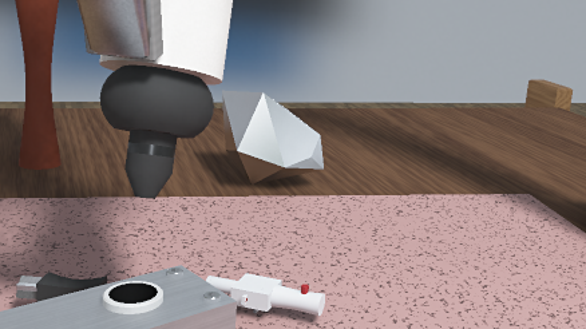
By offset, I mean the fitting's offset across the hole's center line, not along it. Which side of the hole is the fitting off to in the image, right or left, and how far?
Right, 3 mm

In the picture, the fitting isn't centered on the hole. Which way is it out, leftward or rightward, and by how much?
Rightward, 3 mm

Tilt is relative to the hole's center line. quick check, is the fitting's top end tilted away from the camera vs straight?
yes

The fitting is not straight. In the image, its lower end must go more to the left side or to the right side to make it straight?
right

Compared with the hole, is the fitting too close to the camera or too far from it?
Too far

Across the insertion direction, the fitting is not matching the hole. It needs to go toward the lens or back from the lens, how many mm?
Toward the lens, 2 mm.

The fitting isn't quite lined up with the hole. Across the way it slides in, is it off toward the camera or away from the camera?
away
